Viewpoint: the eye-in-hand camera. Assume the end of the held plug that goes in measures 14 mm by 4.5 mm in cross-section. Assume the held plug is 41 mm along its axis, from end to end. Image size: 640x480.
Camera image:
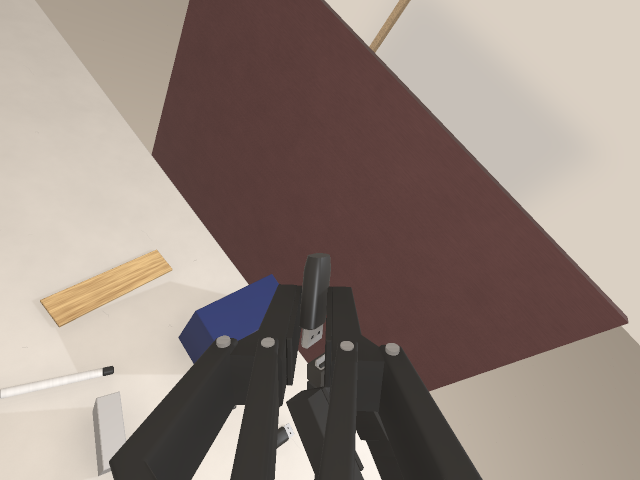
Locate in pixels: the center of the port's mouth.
(327, 358)
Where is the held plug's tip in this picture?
(310, 342)
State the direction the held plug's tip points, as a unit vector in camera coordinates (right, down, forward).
[-0.10, 0.99, 0.13]
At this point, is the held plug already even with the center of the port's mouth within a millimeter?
No
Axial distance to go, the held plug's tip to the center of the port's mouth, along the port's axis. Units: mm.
15.6 mm
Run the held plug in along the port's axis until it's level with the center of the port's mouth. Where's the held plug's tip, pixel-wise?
(310, 368)
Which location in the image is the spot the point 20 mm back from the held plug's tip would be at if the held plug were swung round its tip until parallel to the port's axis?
(311, 305)
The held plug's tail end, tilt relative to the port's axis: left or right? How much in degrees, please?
4 degrees right
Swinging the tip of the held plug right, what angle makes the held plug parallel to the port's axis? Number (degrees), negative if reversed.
4
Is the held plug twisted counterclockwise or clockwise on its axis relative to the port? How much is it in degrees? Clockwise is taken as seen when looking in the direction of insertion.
16 degrees counterclockwise
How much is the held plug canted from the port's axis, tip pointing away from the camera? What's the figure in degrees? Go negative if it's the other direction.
-13
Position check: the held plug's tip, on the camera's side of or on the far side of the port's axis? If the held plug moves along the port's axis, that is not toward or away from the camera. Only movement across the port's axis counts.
Camera's side
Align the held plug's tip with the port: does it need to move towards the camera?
No
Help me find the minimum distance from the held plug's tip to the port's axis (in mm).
11.2
